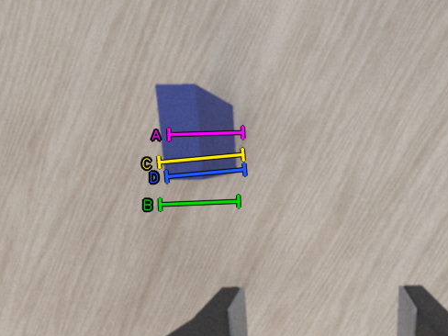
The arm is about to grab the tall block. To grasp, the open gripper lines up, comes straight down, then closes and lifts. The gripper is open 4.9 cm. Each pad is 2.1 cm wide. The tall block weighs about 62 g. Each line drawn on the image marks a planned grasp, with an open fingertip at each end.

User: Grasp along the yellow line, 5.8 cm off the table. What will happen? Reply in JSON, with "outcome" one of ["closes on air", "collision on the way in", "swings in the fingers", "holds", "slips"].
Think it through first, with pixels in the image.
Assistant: Open fingertips: (159, 162) and (242, 154)
Way in: clear.
The fingers overlap it by 1.0 cm from their tips.
Width at the pads: 2.1 cm
Once gripped, the pads press on it head-on.
Weight: about 62 g
Center of mass: (204, 137), 1.4 cm horizontally from the middle of where it's gripped
The pads can hold that.
Answer: {"outcome": "holds"}
